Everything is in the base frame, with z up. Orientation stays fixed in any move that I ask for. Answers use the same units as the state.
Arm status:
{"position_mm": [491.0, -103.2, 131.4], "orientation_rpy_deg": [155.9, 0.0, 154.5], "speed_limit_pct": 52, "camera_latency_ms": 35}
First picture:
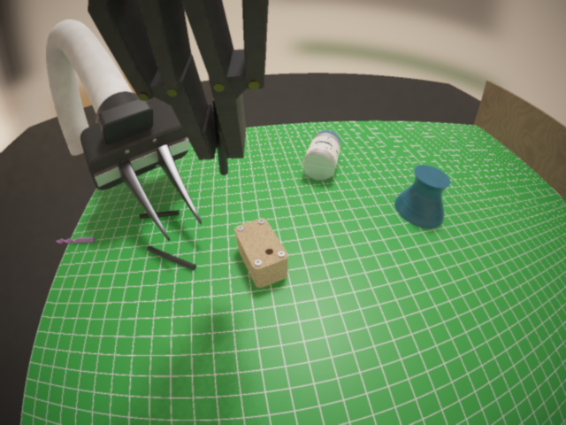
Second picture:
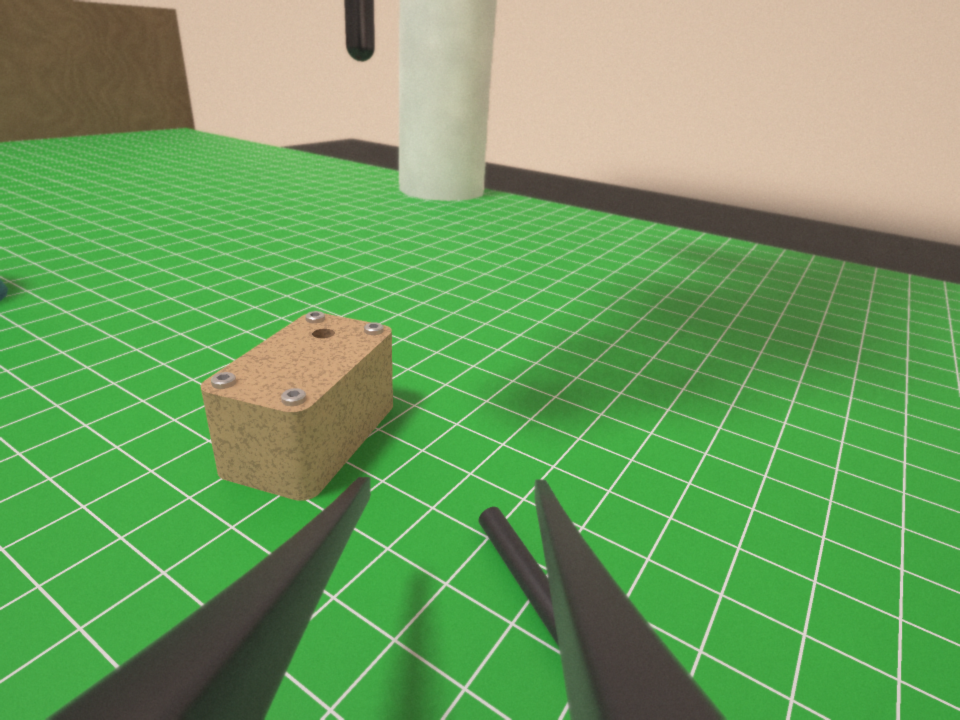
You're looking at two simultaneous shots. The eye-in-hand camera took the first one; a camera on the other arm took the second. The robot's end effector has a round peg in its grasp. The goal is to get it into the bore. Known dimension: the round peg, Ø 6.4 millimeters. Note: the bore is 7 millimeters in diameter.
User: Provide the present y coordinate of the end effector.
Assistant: -103.2

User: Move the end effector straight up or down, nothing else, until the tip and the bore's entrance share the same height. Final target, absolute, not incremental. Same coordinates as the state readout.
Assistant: [491.0, -103.2, 52.8]

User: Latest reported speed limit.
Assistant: 52%
